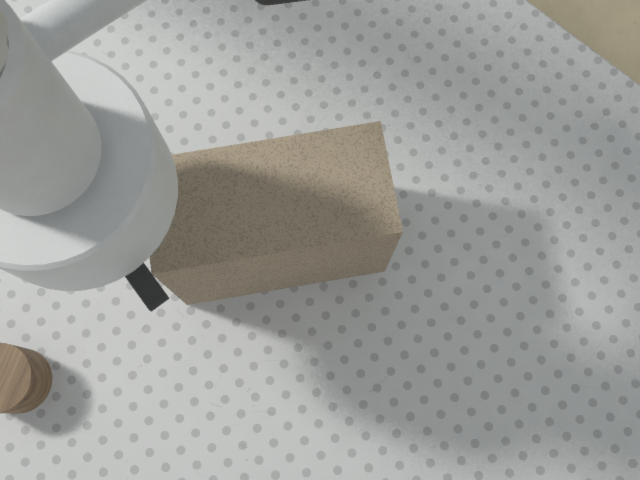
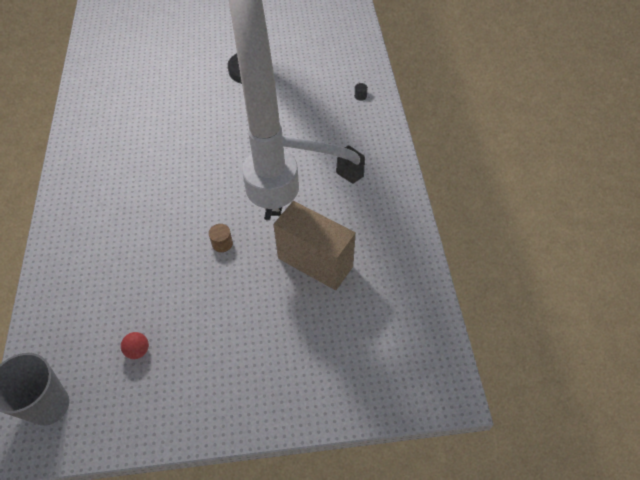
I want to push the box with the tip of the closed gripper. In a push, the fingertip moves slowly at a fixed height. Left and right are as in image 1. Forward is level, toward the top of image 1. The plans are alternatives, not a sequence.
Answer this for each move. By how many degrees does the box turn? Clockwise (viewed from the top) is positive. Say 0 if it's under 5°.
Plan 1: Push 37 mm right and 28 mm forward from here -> 17
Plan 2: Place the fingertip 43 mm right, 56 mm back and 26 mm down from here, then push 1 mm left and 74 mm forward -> 46
